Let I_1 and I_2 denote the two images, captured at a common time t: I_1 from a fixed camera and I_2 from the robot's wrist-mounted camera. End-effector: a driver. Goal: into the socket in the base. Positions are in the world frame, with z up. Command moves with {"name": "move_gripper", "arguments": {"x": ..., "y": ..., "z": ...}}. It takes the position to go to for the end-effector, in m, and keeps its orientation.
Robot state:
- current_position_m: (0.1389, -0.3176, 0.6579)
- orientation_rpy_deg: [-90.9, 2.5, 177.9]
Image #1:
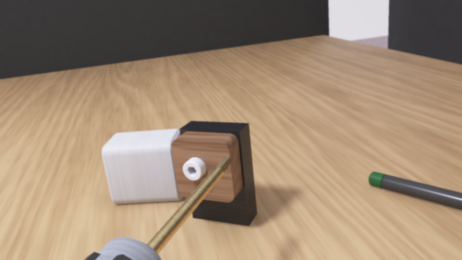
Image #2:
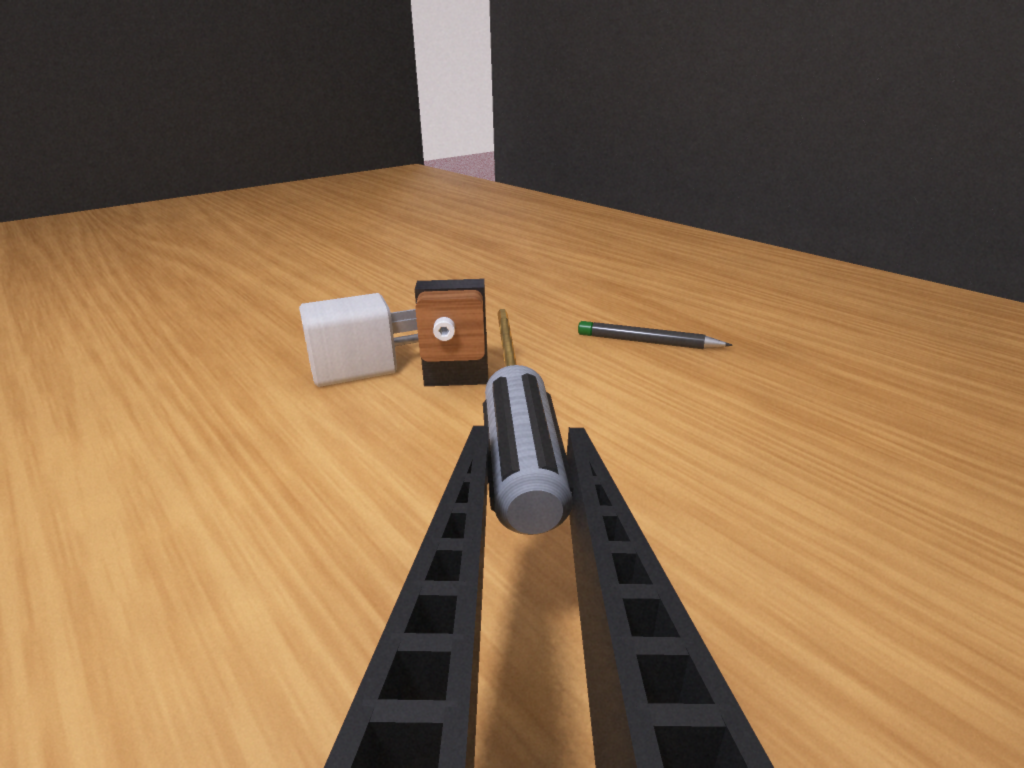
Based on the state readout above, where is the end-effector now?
(0.1389, -0.3176, 0.6579)
